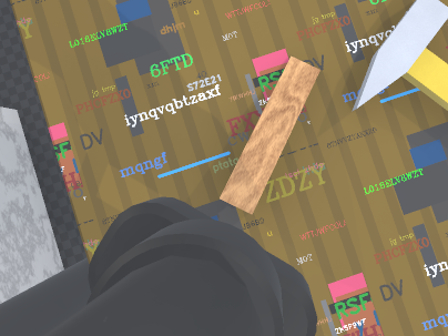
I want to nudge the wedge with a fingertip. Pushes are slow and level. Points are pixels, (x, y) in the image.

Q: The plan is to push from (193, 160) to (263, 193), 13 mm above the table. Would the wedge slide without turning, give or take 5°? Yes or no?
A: No
